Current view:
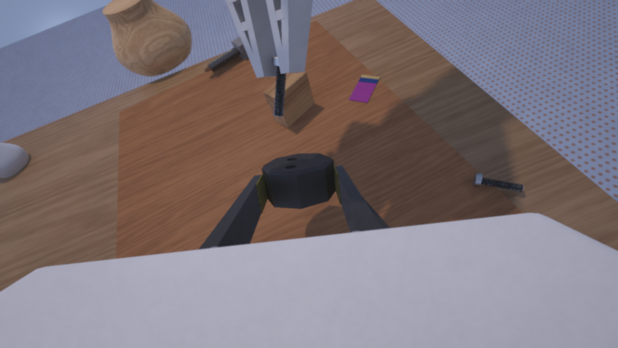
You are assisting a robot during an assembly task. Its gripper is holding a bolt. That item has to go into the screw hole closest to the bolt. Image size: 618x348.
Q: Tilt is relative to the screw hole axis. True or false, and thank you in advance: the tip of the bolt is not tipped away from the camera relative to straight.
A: False

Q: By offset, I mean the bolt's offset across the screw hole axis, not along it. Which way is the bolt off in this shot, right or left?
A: It's off to the left.

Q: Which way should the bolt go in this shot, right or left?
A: It should go right.

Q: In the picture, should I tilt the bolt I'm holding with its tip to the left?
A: No

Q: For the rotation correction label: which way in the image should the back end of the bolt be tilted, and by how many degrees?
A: Left, 12°
